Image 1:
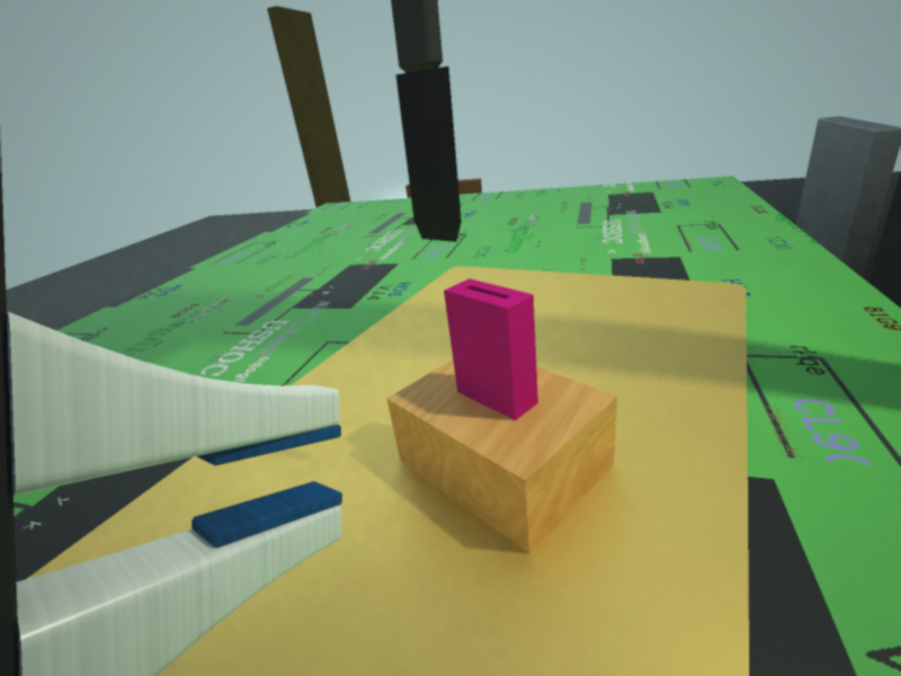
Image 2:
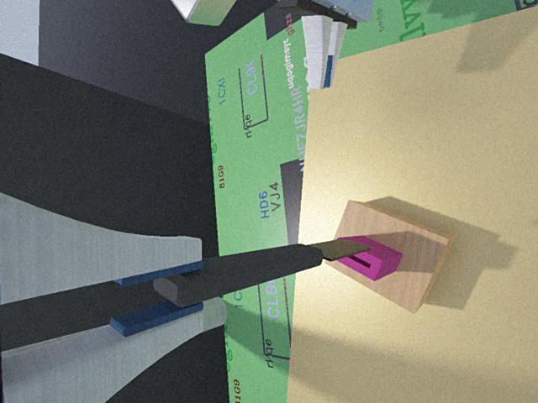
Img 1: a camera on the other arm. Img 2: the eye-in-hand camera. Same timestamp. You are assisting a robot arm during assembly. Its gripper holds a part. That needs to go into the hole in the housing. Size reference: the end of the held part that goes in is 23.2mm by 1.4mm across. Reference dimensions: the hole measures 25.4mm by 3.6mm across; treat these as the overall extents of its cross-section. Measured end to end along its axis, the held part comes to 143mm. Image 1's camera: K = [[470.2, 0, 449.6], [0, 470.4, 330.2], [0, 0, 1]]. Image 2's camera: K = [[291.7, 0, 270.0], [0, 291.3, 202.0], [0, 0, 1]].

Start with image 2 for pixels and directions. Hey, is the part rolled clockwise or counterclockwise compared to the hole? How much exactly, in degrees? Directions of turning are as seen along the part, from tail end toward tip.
11.8 degrees counterclockwise
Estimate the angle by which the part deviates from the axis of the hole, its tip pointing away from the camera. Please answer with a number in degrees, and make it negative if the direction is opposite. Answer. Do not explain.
-1.4
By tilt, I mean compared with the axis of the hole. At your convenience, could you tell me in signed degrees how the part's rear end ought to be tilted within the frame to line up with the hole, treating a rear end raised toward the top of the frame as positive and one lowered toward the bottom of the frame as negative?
+1.7°
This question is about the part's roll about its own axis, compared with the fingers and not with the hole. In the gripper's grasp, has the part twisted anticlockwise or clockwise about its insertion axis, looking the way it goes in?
Clockwise
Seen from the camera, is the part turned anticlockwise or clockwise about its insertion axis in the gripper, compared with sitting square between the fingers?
Clockwise
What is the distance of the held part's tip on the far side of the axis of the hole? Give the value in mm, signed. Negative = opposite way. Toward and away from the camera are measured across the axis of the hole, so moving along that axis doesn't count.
-16.5
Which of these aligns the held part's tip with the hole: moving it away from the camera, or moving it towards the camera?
away
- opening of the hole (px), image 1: [486, 291]
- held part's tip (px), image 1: [438, 240]
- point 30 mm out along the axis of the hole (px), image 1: [480, 226]
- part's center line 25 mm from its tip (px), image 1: [432, 177]
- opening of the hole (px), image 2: [354, 258]
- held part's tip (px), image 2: [358, 243]
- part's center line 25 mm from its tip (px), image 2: [342, 246]
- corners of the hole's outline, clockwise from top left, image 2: [341, 249], [371, 264], [369, 268], [339, 253]
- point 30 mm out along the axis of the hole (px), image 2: [338, 262]
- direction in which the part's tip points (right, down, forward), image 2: [0.62, 0.02, 0.78]
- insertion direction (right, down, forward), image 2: [0.61, 0.06, 0.79]
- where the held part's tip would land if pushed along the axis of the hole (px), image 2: [372, 241]
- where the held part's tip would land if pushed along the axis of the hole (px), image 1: [447, 302]
